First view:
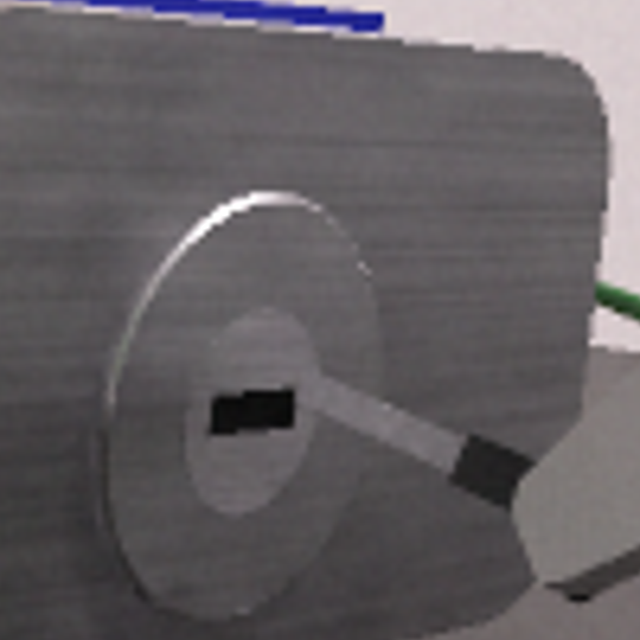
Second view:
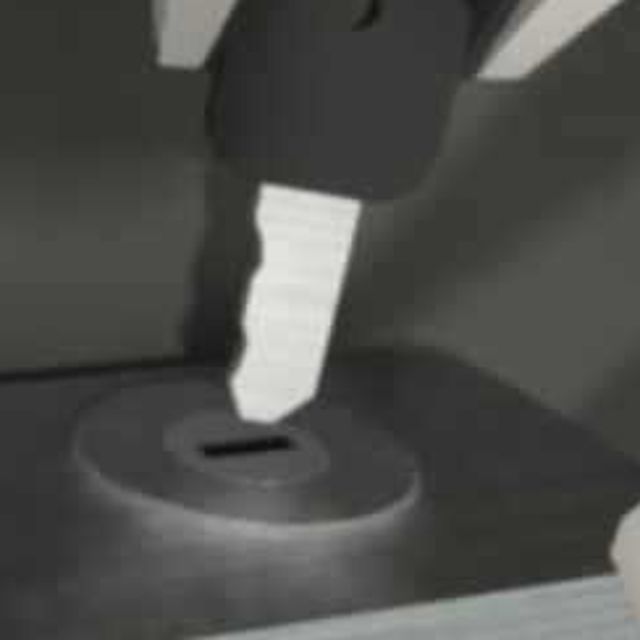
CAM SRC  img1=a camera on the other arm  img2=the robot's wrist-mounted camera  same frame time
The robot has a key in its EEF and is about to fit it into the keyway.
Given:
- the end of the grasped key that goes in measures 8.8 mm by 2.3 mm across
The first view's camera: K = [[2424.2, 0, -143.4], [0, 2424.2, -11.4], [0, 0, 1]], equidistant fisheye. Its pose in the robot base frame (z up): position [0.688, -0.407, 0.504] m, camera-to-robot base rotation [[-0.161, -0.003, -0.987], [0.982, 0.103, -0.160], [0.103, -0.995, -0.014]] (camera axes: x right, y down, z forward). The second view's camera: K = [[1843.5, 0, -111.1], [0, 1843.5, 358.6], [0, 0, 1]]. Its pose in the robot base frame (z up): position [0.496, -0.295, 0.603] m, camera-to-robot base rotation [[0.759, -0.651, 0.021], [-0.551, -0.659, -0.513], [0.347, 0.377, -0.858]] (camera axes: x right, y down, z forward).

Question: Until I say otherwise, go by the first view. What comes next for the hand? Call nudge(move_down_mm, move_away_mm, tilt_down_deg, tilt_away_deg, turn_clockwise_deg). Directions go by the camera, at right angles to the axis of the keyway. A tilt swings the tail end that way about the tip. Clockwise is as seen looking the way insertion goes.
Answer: nudge(2.5, -0.7, -8, 9, -18)
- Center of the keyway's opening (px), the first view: [253, 411]
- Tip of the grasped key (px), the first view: [313, 389]
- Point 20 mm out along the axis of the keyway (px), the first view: [488, 469]
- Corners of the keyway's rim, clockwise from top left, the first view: [212, 394], [297, 387], [292, 427], [207, 437]
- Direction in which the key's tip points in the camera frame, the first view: [-0.50, -0.17, 0.85]
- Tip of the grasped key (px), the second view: [253, 416]
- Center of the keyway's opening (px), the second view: [245, 446]
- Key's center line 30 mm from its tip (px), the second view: [334, 79]
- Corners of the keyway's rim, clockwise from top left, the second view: [191, 445], [282, 434], [300, 448], [207, 459]
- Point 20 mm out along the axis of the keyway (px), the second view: [276, 236]
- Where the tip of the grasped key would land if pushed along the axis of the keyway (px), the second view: [247, 459]
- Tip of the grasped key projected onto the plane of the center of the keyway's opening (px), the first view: [268, 378]
